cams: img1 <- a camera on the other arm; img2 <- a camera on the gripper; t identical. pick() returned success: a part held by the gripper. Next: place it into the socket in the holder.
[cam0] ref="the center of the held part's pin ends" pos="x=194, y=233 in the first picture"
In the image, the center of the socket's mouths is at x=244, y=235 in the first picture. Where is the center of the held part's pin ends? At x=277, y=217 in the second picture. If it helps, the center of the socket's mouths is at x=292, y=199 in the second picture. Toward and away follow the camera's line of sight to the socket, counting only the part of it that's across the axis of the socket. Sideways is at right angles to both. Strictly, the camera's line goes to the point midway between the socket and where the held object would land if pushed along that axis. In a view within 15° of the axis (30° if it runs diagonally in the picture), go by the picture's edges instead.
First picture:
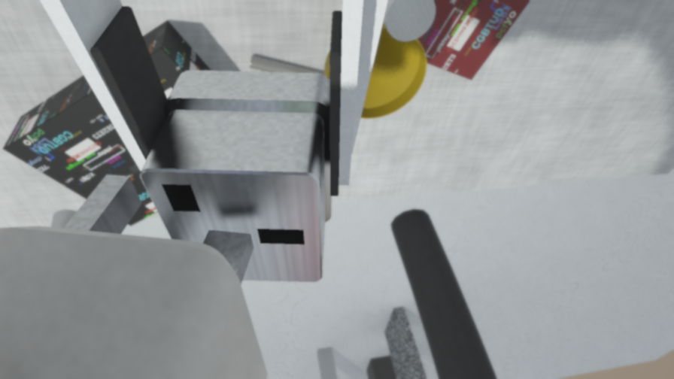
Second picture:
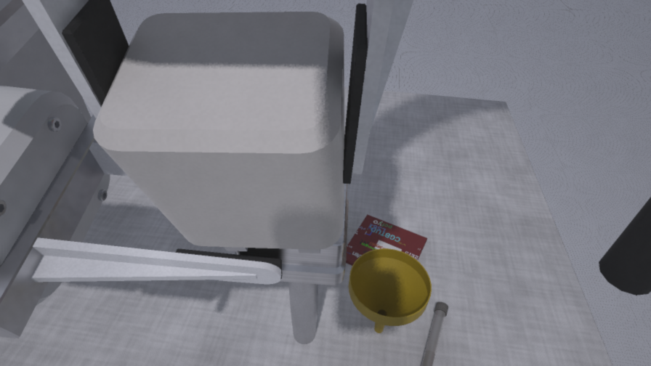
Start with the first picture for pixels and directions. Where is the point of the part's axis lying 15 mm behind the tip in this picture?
x=159, y=303

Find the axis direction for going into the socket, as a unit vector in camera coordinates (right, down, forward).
[0.02, -0.74, 0.68]

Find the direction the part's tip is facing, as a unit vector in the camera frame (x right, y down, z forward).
[0.12, -0.69, 0.72]

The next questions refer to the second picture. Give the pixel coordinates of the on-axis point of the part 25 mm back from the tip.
x=262, y=176

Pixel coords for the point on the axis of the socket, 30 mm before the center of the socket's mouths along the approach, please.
x=287, y=137

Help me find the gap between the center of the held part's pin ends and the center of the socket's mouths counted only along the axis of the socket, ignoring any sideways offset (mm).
2

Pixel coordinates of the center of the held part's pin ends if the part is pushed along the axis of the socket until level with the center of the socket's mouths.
x=278, y=221

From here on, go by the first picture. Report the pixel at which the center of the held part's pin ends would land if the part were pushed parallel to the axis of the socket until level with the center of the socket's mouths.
x=197, y=224

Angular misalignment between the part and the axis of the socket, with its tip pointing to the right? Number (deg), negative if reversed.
+7

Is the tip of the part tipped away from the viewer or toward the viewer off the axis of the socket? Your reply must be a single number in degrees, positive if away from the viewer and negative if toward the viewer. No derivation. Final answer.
+2

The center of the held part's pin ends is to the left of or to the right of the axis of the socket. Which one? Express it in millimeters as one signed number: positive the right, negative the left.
-9

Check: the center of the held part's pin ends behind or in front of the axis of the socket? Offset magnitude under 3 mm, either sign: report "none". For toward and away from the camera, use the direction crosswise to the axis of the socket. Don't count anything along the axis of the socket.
none

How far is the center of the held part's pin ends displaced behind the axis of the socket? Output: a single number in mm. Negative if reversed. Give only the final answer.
0
